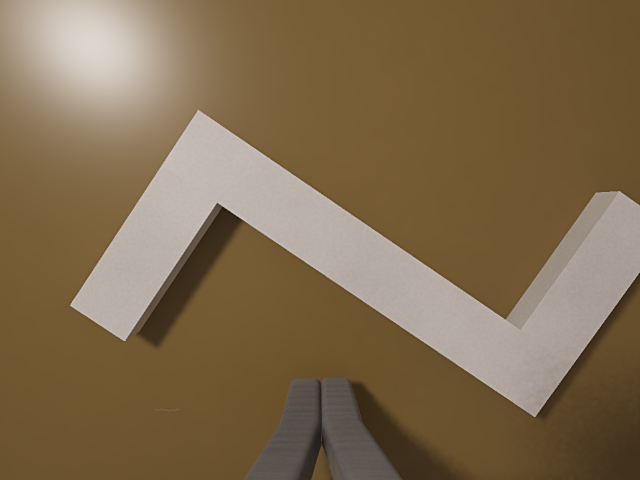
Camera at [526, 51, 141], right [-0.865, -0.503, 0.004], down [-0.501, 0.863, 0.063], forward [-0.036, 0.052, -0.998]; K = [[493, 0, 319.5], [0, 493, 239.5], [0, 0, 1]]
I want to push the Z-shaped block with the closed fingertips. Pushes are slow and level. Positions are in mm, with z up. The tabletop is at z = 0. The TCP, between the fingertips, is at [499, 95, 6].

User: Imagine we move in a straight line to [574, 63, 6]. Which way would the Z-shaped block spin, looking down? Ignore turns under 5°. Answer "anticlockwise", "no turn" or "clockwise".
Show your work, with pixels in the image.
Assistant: The push goes from [320, 392] to [141, 157].
In the image, it goes mostly up.
The center of mass is at [368, 264].
The push's line passes left of the center of mass.
Pushing up, left of the center of mass, turns it clockwise.
Answer: clockwise
